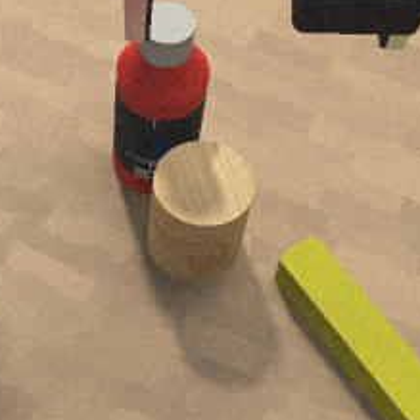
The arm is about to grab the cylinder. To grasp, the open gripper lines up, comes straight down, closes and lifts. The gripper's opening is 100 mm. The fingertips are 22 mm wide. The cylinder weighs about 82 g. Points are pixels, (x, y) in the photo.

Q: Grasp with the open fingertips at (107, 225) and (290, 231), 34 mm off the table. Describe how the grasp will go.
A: It's held firmly, and lifts cleanly.
